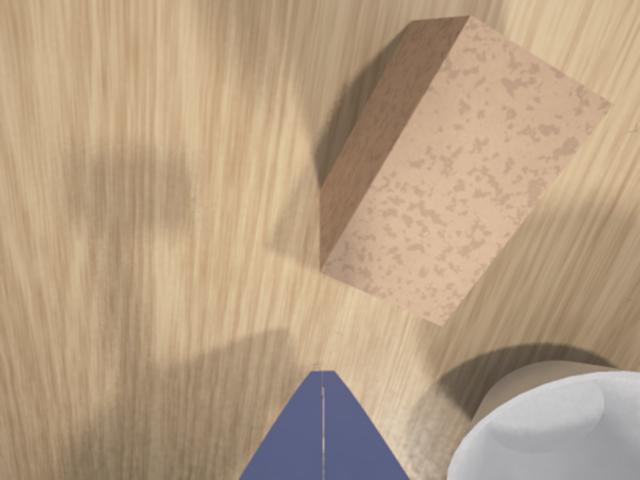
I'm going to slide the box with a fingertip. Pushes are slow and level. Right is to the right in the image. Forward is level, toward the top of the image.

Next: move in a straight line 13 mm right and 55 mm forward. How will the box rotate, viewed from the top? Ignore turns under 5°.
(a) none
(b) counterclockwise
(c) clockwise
c

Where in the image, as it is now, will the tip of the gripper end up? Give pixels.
[367, 235]

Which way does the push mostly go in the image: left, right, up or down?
up

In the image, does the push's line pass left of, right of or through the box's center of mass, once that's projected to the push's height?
Left of it
